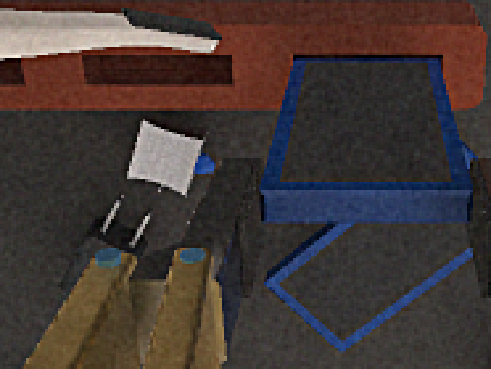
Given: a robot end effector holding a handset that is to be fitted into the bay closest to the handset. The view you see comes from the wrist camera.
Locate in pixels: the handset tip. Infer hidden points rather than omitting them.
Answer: (366, 69)
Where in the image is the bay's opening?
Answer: (368, 70)
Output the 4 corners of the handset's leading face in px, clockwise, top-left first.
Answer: (298, 61), (434, 61), (434, 78), (298, 78)
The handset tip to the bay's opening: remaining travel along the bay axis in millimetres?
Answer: Can't tell exactly at this size: about 0 to 4 mm. A closer look would help.
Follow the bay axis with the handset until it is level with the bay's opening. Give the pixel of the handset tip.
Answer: (366, 69)
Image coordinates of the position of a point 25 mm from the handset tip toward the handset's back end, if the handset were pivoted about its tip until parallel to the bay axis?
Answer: (366, 94)
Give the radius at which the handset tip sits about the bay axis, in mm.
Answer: 1
